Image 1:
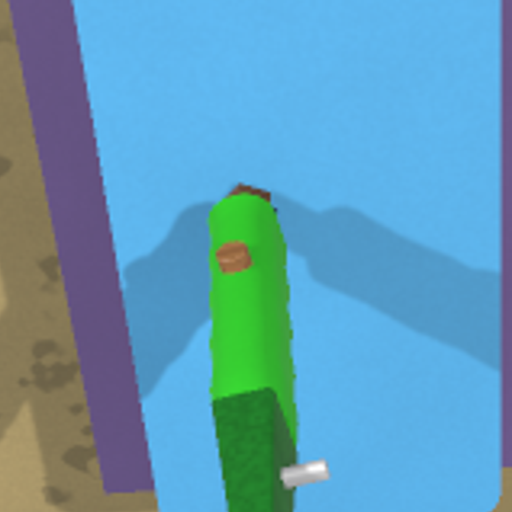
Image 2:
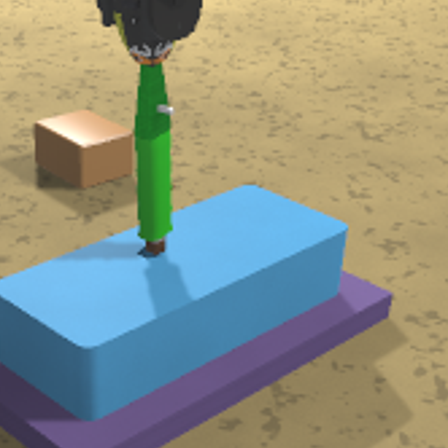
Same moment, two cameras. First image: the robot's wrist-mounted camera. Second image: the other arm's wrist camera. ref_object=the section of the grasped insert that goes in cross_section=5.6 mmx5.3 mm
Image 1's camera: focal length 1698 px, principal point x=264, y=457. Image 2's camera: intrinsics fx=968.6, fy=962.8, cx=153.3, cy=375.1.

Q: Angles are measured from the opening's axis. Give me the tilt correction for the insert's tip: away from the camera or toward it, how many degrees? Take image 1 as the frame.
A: Away from the camera, 4°

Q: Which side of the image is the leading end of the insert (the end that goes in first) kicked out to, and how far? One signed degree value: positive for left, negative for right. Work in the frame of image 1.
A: 2°

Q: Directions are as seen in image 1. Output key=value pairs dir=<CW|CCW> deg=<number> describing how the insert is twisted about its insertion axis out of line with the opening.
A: dir=CCW deg=10

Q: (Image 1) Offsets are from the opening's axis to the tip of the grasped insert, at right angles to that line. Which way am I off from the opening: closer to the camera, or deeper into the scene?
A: Closer to the camera.
